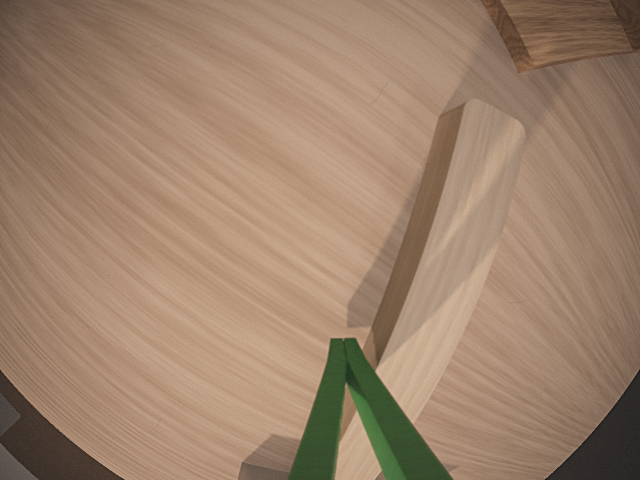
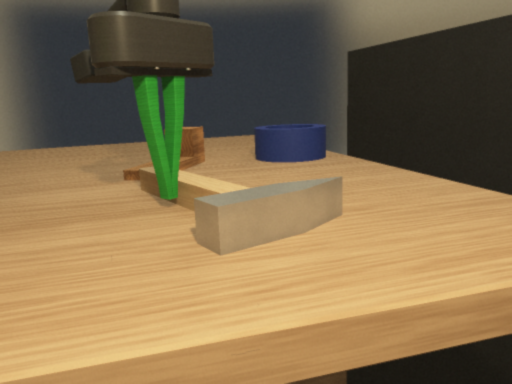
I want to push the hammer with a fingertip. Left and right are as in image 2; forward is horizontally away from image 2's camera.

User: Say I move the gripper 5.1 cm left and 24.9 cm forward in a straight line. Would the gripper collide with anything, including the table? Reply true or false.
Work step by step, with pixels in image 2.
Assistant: Path of the gripper's tip: (169, 197) to (166, 160)
Height above the table: 1.0 cm to 1.0 cm
After 0.7 cm, a finger hits the hammer at (177, 180).
Answer: true
